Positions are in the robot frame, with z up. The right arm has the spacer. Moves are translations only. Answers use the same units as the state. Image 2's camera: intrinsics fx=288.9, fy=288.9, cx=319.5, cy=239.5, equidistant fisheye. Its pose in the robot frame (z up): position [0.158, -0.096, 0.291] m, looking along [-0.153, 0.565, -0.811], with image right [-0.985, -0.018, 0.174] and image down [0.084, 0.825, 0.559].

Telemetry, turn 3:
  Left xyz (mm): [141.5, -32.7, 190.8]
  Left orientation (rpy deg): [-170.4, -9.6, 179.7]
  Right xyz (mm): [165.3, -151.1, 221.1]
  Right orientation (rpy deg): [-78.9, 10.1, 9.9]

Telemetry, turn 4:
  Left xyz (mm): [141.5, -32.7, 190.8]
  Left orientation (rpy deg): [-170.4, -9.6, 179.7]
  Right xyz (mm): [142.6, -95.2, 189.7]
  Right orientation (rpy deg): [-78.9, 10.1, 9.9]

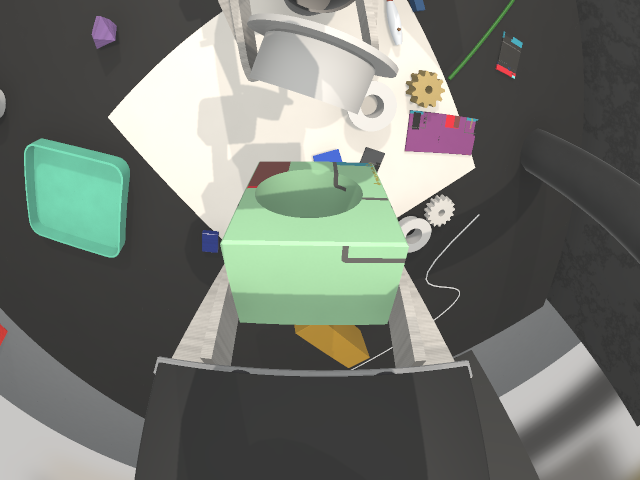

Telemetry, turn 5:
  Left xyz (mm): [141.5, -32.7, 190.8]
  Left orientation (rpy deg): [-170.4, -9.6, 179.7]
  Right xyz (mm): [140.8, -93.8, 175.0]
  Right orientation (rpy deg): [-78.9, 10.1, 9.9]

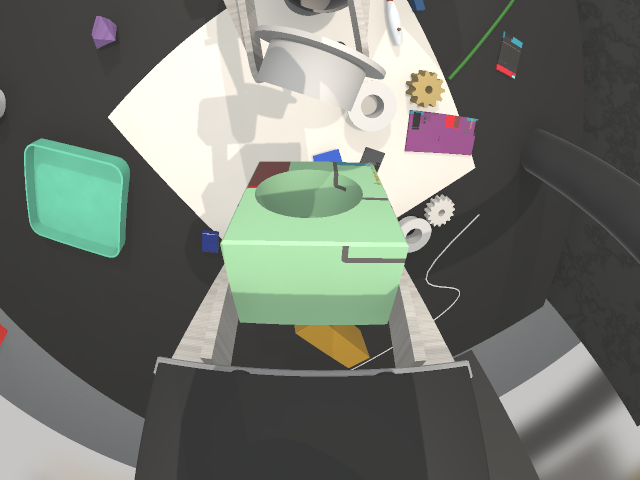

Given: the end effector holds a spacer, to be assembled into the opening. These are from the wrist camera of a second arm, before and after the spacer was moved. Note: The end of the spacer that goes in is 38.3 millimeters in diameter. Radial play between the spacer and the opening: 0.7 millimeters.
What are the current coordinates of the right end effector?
[140.8, -93.8, 175.0]
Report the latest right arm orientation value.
[-78.9, 10.1, 9.9]
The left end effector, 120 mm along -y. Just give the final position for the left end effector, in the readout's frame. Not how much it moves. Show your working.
Now at [141.5, -32.7, 190.8]
Move by [0.0, -120.0, 0.0]
x: 141.5 + 0.0 = 141.5
y: -32.7 - 120.0 = -152.7
z: 190.8 + 0.0 = 190.8
Answer: [141.5, -152.7, 190.8]
